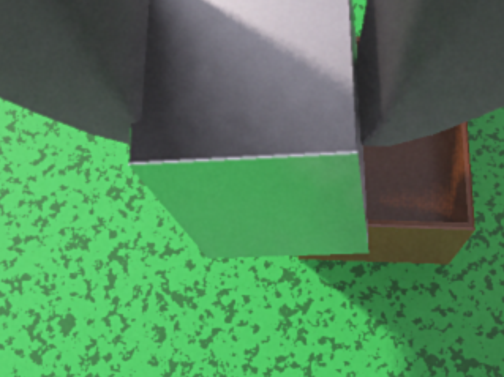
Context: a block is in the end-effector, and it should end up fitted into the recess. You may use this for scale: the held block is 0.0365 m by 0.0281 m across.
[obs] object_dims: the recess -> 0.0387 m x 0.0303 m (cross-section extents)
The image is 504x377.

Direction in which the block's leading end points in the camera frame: [0.14, 0.42, 0.90]

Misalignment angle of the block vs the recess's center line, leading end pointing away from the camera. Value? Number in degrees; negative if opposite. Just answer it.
+2

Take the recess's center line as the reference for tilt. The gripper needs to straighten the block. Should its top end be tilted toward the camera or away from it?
away
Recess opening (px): [385, 126]
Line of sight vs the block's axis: 21°

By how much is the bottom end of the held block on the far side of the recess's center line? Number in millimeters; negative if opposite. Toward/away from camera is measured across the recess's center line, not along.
-14.2

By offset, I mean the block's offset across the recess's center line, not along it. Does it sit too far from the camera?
No.

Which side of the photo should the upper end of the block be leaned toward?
The right.

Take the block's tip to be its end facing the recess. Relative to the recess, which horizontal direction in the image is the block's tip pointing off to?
Right

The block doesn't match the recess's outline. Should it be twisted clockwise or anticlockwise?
clockwise

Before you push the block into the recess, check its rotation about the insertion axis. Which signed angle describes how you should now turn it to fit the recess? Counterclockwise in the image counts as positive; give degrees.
-2°
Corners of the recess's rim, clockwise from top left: [310, 39], [455, 43], [468, 222], [308, 217]
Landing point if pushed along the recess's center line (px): [285, 175]
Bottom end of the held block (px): [286, 157]
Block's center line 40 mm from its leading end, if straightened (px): [289, 55]
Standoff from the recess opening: 10.1 mm
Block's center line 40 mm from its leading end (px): [252, 58]
